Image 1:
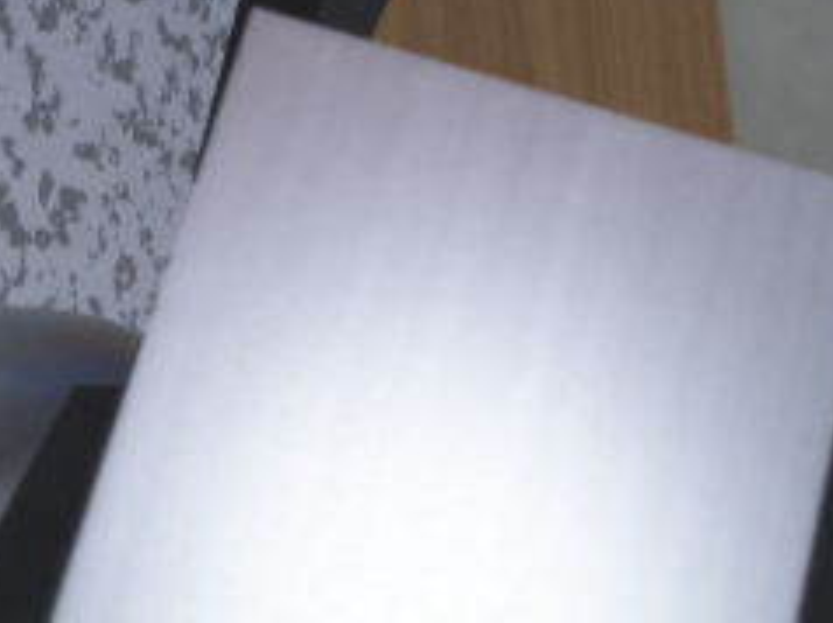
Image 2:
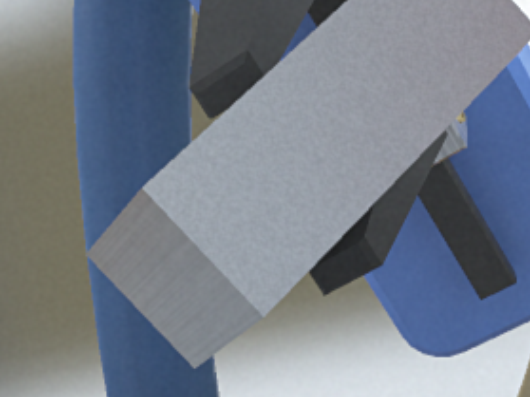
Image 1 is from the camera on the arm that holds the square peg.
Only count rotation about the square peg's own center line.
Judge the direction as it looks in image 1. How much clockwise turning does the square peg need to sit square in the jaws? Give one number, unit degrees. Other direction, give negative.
-16
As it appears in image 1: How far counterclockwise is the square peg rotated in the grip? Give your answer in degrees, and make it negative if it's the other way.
-16
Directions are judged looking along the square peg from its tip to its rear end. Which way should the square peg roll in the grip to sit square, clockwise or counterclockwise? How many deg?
clockwise, 16°
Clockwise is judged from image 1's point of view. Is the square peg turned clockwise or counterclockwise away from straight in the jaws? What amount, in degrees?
clockwise, 16°
